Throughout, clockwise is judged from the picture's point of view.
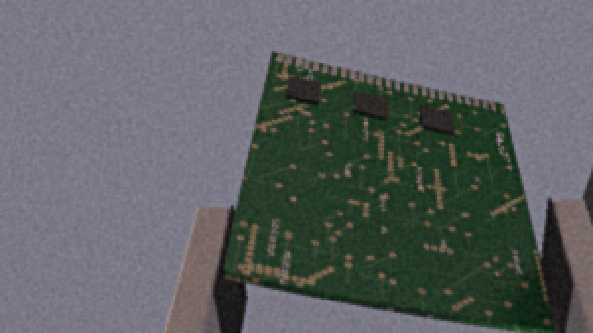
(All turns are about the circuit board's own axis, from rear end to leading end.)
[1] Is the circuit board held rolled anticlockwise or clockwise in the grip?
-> clockwise
